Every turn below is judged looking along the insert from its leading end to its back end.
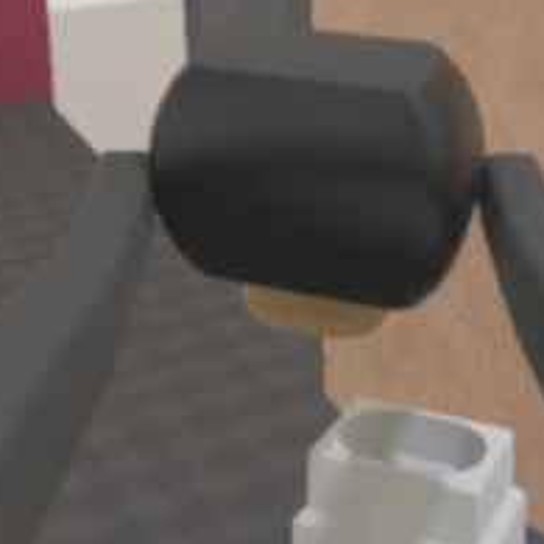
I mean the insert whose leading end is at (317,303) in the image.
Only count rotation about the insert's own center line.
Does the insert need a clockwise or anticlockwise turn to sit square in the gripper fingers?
clockwise
